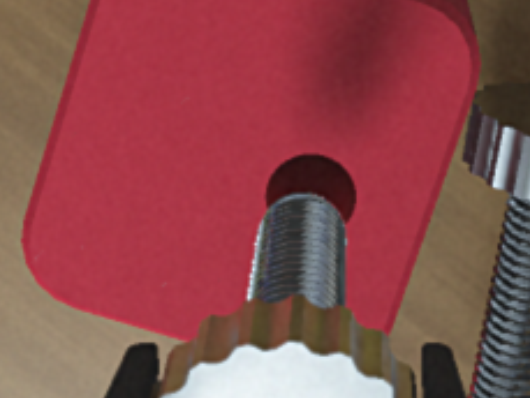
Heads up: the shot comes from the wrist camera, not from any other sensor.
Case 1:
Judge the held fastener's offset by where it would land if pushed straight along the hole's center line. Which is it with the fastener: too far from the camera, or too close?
Too close to the camera, 0.9 mm.
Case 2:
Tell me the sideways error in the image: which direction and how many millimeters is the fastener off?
Left, 0.6 mm
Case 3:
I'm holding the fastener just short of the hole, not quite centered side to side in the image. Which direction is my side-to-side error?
Leftward.
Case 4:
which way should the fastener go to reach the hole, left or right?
right
